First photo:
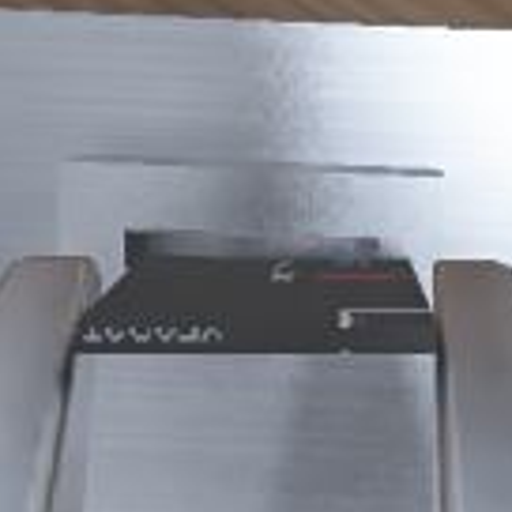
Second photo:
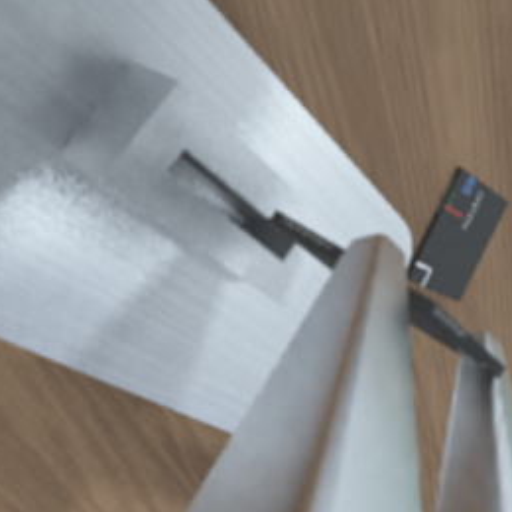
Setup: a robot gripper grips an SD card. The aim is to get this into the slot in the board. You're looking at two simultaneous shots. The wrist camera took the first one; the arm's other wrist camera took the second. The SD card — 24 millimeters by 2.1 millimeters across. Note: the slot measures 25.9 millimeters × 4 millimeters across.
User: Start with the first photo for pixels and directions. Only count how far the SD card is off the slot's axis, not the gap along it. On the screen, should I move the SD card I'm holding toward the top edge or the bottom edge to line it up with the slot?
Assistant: bottom
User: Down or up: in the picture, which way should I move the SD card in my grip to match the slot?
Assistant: down
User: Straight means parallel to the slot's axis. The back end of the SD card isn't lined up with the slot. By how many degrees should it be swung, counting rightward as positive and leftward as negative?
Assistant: -3°
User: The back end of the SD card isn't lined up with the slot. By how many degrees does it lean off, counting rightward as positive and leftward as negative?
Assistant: +3°
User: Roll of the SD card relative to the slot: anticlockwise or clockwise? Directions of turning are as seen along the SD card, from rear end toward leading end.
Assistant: anticlockwise
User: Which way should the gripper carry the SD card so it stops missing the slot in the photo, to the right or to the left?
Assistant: It should carry it to the left.
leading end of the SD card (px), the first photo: (276, 269)
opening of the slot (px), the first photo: (249, 255)
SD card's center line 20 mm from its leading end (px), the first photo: (265, 308)
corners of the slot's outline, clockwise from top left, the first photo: (123, 230), (375, 241), (374, 281), (123, 269)
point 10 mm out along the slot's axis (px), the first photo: (237, 269)
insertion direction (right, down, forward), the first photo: [0.02, -0.24, 0.97]
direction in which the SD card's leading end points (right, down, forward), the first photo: [-0.03, -0.24, 0.97]
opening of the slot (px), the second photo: (240, 211)
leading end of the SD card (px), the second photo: (321, 254)
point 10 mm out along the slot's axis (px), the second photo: (274, 231)
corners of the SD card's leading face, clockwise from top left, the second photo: (275, 208), (365, 282), (358, 292), (266, 220)
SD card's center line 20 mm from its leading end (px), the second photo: (409, 308)
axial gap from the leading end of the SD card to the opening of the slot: 16.7 mm
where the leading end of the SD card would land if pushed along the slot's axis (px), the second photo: (262, 220)
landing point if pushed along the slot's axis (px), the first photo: (291, 246)
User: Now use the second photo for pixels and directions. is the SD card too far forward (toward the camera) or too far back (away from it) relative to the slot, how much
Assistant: too far back, 4.5 mm
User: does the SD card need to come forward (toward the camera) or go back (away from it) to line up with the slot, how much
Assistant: forward, 4.5 mm
